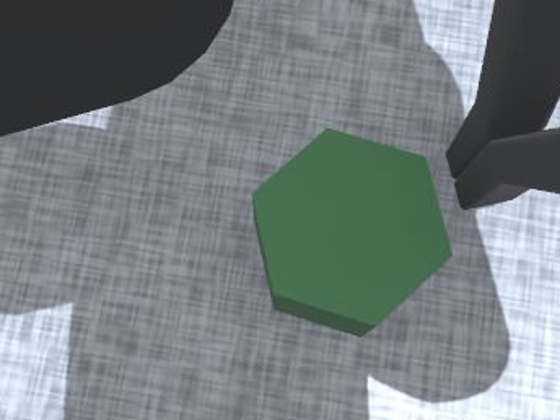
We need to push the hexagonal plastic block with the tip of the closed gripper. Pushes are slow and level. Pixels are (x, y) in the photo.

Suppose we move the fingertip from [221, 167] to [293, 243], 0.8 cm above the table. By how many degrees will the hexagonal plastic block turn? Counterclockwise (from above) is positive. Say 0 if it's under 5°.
26
